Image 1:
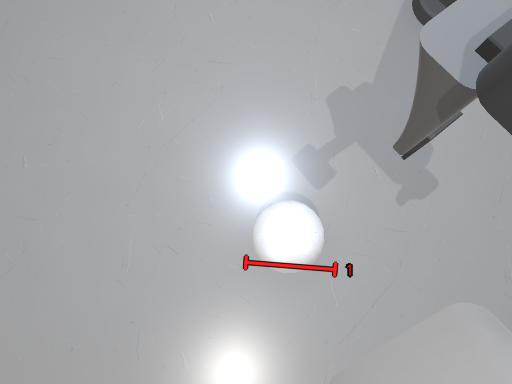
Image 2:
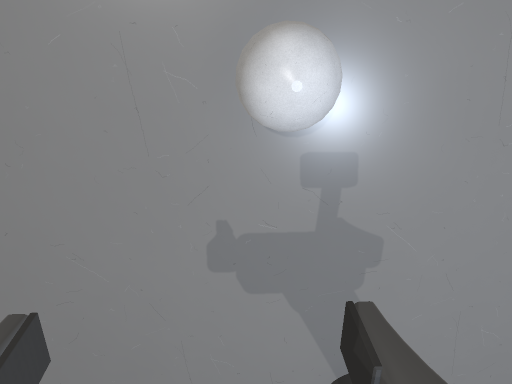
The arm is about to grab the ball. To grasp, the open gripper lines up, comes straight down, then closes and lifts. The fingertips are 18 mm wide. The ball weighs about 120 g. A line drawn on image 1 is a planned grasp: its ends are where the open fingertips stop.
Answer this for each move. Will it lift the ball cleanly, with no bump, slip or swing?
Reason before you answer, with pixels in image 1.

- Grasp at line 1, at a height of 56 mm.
Open fingertips: [245, 262] and [335, 269]
Way in: clear.
The fingers overlap it by 9 mm from their tips.
They meet a corner or a slope.
That's too steep for friction to hold.
Answer: No
